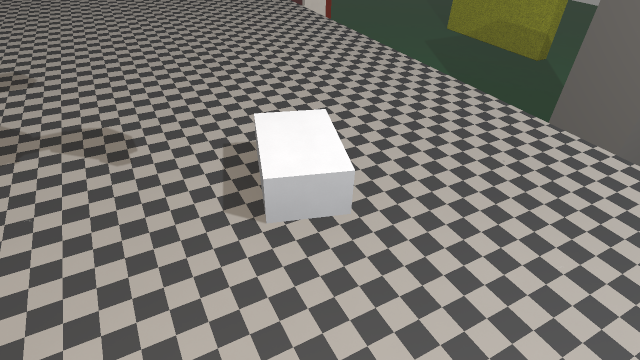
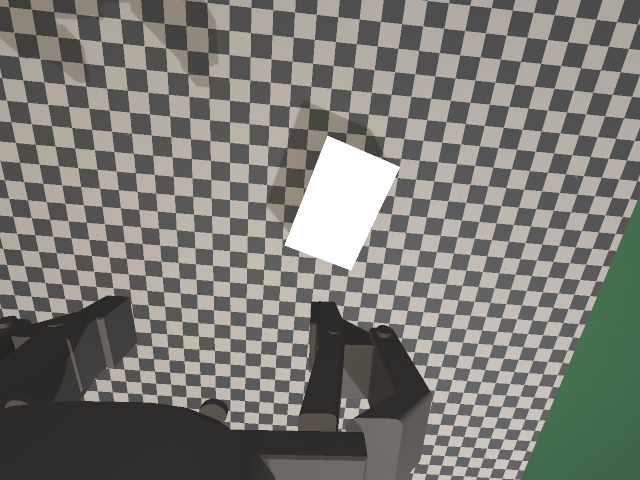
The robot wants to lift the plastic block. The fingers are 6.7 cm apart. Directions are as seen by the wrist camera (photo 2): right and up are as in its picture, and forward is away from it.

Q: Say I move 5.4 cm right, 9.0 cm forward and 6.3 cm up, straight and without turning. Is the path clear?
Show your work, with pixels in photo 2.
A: Path of the gripper's tip: [222, 321] to [343, 194]
Height above the table: 14.9 cm to 4.4 cm
Nothing is in the way.
Answer: Yes
